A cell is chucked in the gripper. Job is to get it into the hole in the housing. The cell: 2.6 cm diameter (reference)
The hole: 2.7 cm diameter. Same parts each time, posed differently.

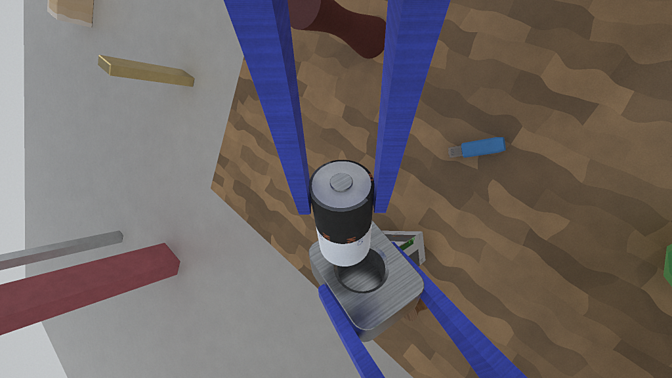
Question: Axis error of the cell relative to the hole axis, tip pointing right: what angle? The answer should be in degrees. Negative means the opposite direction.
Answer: 1

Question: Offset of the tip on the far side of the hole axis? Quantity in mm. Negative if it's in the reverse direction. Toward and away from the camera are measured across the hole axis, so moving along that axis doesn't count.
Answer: 2.9

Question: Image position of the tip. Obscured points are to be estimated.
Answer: (344, 243)

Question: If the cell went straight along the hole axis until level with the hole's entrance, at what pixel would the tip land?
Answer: (345, 260)

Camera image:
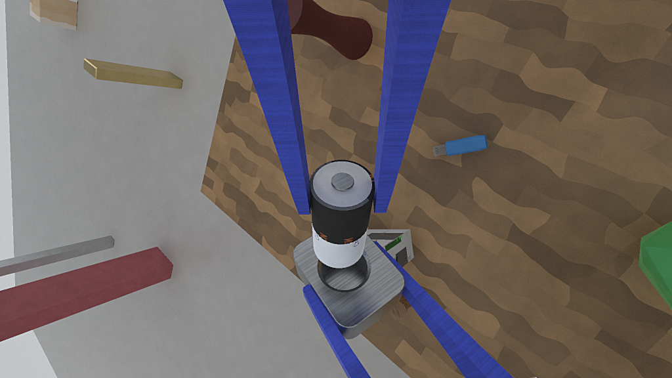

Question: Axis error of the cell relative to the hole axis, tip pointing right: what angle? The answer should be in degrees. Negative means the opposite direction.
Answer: -3

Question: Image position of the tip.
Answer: (338, 244)

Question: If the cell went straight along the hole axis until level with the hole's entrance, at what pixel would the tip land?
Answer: (339, 265)

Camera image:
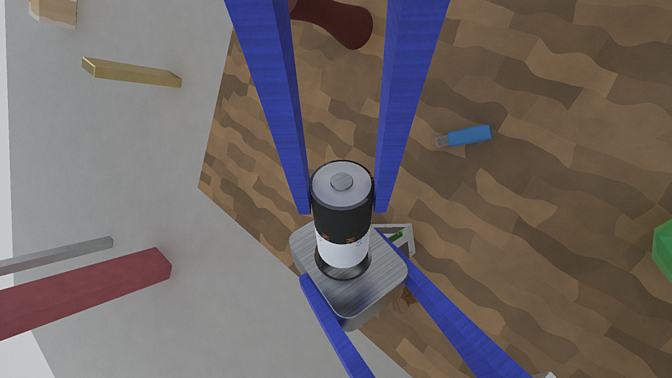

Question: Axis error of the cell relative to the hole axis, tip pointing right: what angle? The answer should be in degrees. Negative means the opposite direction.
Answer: 0

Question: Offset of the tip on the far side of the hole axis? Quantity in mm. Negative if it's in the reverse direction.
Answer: 0.0

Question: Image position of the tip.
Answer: (343, 245)

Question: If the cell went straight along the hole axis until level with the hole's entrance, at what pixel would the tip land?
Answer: (343, 253)

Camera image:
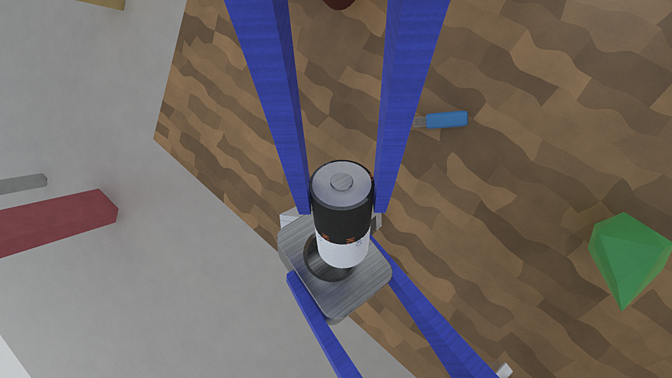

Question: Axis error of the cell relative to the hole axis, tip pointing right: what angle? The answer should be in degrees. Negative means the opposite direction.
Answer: 11

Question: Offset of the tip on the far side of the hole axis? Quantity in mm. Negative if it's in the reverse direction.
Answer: 1.6

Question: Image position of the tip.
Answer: (343, 245)

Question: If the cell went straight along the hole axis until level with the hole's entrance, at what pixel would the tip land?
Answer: (339, 253)

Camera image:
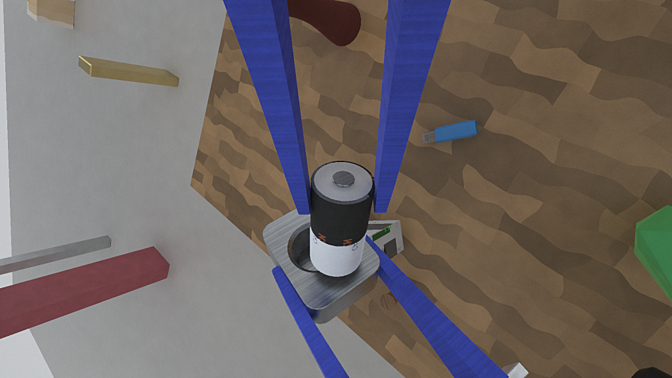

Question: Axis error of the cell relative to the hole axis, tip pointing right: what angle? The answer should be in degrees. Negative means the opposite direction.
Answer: -6

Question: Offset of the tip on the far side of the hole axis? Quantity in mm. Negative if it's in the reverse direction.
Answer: -9.7

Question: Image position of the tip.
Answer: (335, 254)

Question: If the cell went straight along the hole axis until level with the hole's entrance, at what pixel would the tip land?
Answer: (336, 260)

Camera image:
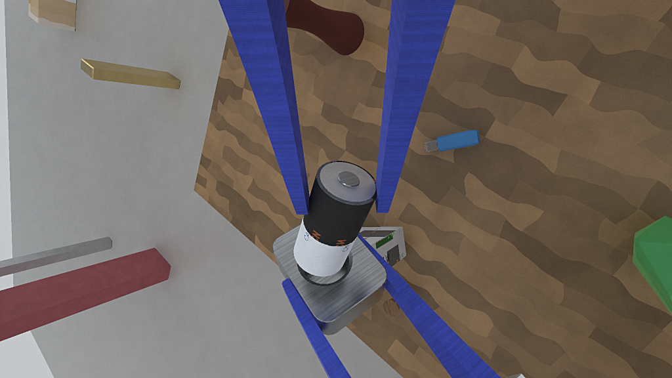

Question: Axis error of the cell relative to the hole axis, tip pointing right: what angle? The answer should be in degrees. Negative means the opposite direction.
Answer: -18

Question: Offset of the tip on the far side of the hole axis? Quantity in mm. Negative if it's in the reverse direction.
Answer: -5.9

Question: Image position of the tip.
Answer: (319, 254)

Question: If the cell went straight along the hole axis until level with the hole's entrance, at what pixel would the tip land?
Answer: (321, 269)

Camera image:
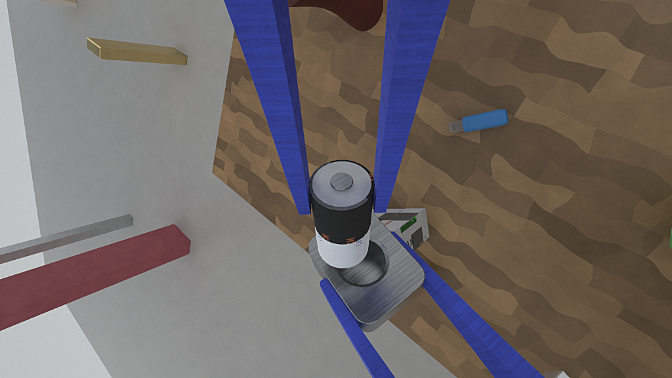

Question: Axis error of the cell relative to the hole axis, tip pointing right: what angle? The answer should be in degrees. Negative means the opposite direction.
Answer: -3

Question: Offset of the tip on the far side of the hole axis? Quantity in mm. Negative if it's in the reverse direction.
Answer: 1.5

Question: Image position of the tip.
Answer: (343, 245)

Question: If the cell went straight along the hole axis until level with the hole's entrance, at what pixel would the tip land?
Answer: (344, 257)

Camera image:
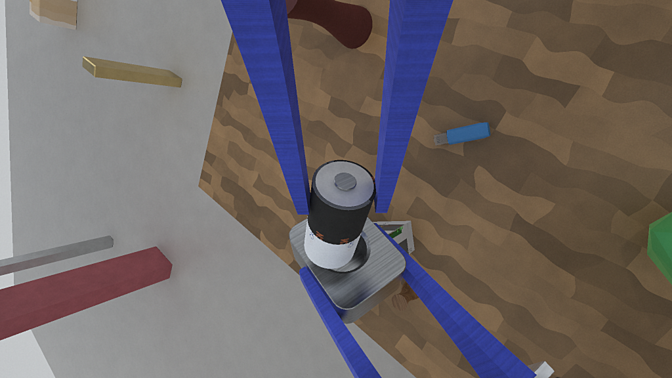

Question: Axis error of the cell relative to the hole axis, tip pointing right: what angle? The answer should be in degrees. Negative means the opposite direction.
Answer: -9

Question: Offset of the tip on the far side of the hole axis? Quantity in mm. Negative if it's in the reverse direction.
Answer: -4.6

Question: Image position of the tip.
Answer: (329, 245)

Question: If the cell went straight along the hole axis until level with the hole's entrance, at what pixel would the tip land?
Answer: (330, 255)
